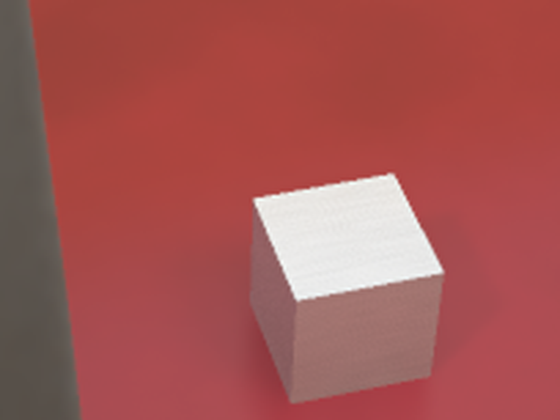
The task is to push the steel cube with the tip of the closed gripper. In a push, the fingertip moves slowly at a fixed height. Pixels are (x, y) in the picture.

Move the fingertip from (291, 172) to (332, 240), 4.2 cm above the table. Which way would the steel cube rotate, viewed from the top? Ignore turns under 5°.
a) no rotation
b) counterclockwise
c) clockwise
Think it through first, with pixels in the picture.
In the picture, it goes mostly down.
The center of mass is at (342, 288). Projected to the push's height, it's at (344, 260).
The push's line passes through the center of mass.
Pushing down, through the center of mass, slides it with almost no turn.
Answer: a
